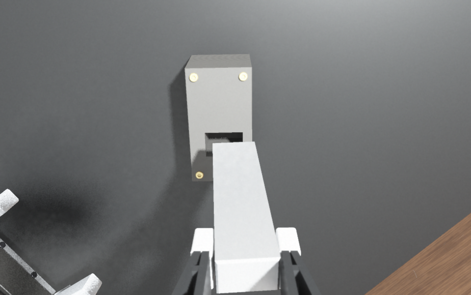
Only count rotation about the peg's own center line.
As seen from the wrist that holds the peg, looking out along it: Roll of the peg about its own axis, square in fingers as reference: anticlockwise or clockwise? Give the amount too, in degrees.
0 deg

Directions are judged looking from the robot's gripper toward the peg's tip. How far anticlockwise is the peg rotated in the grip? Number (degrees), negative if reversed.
0
